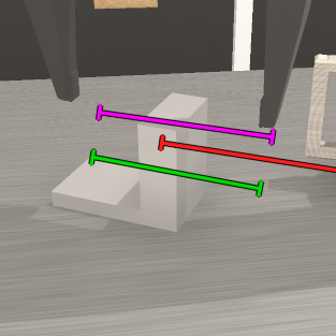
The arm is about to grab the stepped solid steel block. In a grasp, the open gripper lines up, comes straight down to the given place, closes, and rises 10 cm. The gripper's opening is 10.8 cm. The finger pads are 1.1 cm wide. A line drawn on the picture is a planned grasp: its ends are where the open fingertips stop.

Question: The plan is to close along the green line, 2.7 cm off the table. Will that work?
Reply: Yes
